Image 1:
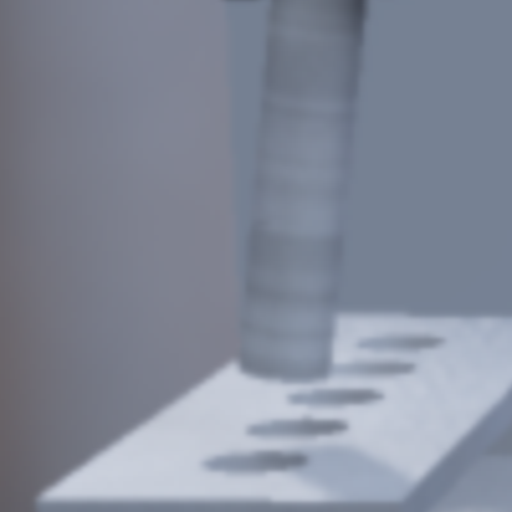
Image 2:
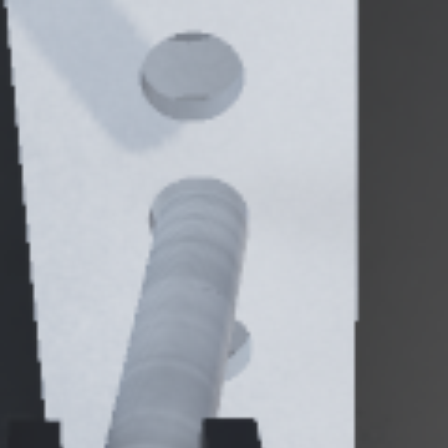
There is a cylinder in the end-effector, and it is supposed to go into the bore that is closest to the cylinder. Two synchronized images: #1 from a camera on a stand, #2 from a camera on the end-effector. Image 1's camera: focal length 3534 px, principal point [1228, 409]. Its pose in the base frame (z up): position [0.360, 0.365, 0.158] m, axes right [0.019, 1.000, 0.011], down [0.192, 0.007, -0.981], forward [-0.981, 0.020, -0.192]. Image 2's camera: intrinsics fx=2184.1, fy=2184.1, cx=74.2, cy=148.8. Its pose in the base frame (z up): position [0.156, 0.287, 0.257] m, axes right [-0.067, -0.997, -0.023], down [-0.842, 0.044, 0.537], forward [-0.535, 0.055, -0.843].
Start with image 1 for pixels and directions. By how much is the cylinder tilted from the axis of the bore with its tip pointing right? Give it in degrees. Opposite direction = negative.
-7
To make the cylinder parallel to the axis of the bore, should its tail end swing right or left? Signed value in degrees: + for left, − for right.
7
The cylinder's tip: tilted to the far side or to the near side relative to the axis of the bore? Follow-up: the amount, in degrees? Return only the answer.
far side, 3 deg
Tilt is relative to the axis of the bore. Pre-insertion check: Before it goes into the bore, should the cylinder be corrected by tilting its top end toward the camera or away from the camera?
Its top end should be tilted 3° away from the camera.
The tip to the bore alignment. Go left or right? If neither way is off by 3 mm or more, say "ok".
ok
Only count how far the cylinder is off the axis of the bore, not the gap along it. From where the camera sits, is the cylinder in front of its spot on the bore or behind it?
in front
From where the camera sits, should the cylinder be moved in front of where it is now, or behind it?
behind
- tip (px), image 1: [284, 372]
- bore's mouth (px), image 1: [297, 428]
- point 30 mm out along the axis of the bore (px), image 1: [284, 97]
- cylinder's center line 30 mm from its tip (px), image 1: [315, 40]
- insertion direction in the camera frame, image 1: [-0.01, 0.98, 0.19]
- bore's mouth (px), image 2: [198, 218]
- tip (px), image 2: [202, 228]
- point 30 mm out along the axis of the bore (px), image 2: [208, 432]
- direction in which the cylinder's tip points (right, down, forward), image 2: [0.16, -0.52, 0.84]
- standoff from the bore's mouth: 5.7 mm
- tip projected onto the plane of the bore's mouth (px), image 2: [200, 192]
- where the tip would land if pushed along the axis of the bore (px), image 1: [286, 434]
